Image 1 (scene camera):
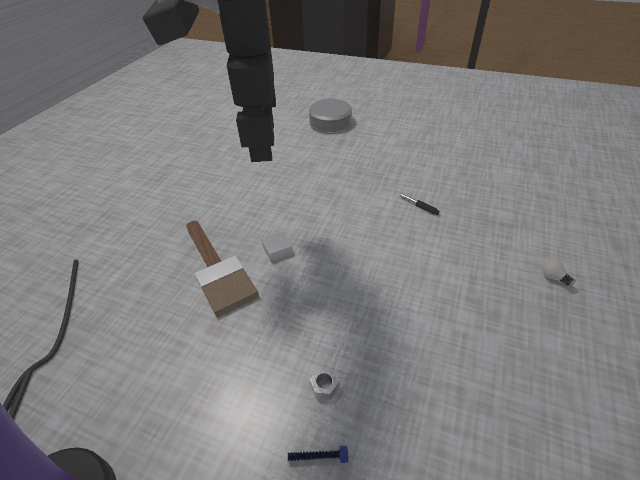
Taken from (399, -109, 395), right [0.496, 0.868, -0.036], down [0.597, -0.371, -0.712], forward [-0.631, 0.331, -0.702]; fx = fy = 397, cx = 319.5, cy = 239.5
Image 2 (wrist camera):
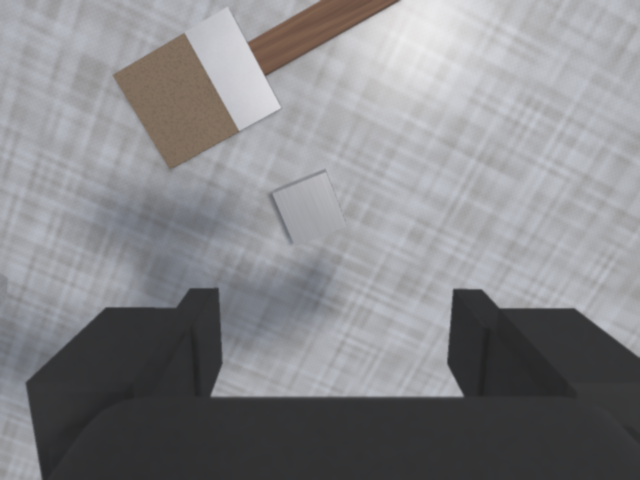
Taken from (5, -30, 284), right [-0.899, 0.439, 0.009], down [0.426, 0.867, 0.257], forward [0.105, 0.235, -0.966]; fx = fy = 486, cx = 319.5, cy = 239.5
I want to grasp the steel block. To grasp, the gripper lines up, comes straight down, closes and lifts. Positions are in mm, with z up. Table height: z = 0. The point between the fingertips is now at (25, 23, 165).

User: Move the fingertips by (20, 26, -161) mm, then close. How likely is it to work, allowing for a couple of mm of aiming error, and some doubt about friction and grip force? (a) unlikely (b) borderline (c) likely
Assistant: a

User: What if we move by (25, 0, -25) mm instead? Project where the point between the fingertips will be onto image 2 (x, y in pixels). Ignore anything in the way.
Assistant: (261, 324)

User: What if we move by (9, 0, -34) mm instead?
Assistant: (308, 294)
